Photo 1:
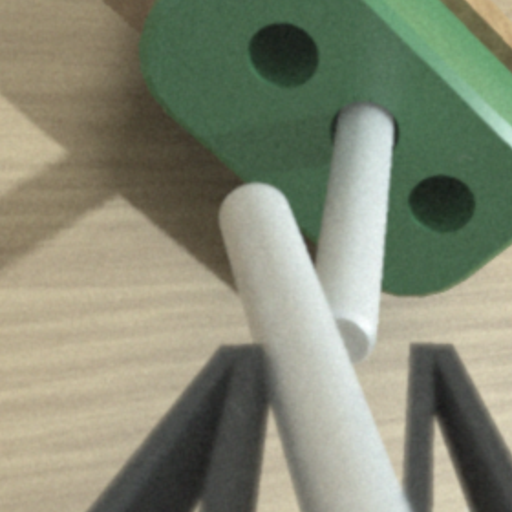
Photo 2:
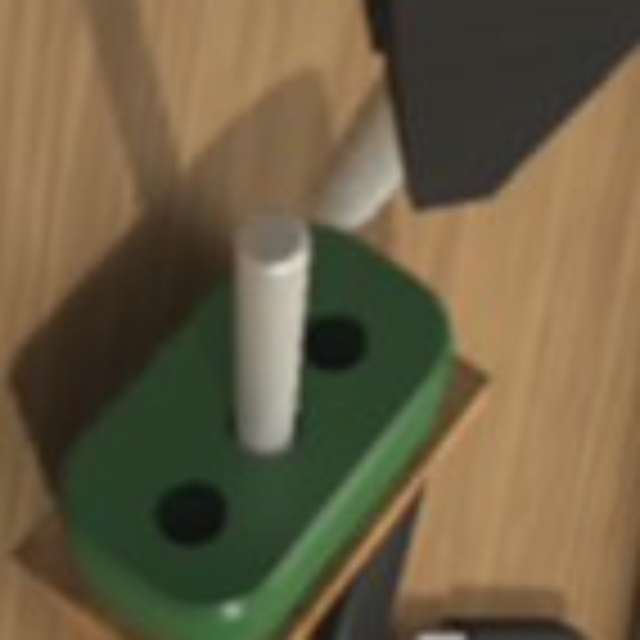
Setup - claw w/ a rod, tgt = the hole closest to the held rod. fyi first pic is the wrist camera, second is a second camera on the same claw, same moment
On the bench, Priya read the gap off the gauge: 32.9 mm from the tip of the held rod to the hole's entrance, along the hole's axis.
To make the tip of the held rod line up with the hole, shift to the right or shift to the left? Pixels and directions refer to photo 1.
left
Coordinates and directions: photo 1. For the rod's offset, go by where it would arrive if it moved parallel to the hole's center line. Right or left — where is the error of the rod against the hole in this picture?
Right
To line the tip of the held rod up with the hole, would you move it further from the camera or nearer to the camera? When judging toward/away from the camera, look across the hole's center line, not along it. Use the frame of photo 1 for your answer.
nearer
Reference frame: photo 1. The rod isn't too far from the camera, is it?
Yes, it is.
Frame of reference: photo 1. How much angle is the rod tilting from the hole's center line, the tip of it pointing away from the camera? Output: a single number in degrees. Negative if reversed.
10
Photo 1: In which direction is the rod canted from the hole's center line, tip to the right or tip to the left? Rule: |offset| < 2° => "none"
left
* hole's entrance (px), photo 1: (283, 56)
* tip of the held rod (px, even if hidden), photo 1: (253, 213)
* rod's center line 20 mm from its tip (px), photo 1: (286, 311)
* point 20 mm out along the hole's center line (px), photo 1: (262, 138)
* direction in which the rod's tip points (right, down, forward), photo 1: [-0.28, -0.40, 0.88]
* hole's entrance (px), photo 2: (333, 340)
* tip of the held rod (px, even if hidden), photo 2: (343, 195)
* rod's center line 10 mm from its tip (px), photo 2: (367, 161)
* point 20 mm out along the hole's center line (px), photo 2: (344, 255)
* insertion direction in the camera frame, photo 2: [-0.07, 0.37, 0.93]
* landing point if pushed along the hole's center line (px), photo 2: (324, 347)
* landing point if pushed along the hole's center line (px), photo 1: (289, 65)
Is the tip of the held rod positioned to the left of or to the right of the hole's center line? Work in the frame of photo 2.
left
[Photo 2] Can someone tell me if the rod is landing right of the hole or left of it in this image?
It's landing left of it.
